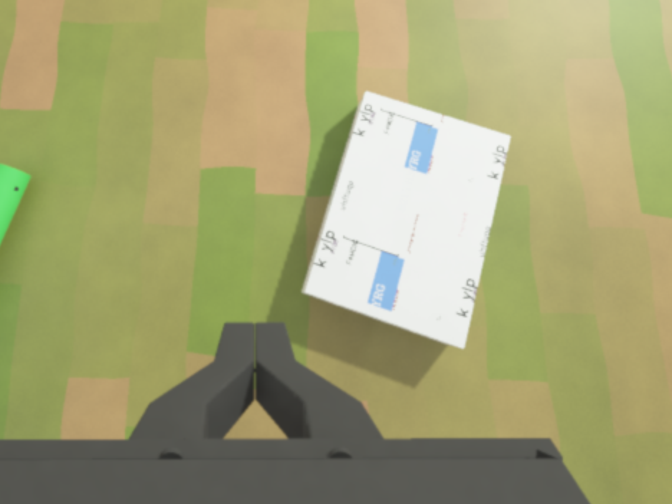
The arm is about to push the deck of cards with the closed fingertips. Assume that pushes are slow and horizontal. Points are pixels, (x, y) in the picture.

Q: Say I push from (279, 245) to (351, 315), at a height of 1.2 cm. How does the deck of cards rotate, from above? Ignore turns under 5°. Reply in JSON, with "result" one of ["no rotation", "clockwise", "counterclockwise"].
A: {"result": "counterclockwise"}
